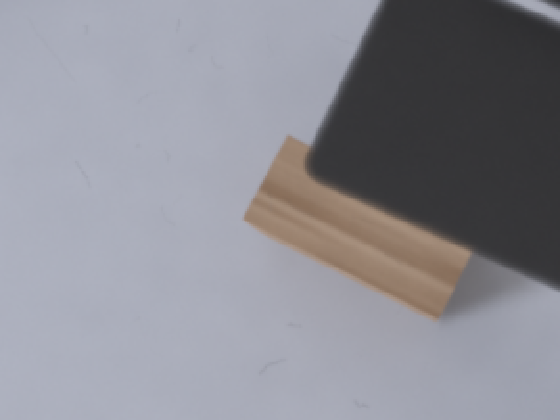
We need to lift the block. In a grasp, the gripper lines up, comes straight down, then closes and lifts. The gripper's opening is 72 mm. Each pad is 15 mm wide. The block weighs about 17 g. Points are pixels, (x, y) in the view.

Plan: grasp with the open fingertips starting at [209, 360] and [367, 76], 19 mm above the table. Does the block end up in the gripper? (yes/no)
yes
